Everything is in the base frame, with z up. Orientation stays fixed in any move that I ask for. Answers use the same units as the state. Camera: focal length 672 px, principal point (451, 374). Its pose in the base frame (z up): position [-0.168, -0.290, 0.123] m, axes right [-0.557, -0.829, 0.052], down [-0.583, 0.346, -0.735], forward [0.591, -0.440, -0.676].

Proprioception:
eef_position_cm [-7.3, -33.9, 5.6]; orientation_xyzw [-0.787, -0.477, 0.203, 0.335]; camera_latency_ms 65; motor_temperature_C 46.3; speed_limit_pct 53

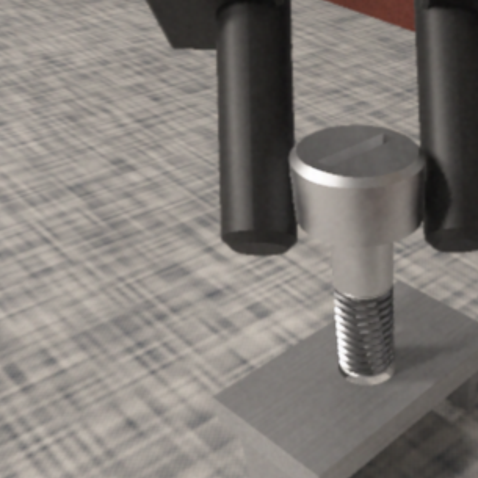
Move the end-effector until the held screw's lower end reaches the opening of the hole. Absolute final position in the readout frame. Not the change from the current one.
[-7.3, -33.9, 5.5]

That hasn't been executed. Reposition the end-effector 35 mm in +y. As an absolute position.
[-7.3, -30.4, 5.6]
